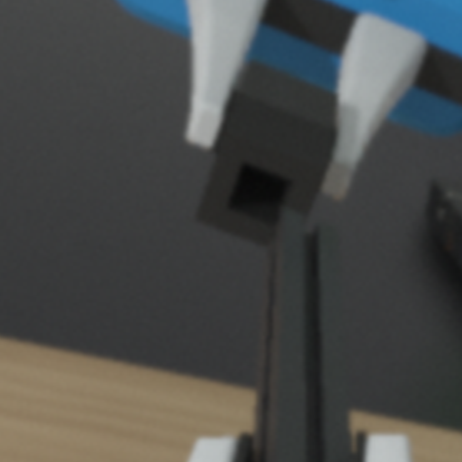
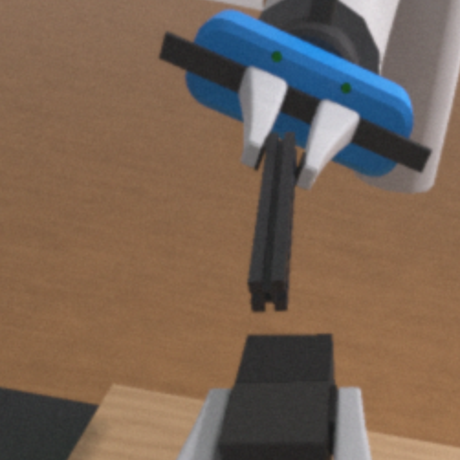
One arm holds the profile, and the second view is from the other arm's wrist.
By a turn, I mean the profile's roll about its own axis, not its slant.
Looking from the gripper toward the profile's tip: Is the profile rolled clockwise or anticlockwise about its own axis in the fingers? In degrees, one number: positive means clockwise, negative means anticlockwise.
24.7
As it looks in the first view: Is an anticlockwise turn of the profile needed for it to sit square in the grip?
yes
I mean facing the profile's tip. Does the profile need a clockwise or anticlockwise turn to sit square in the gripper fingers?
clockwise
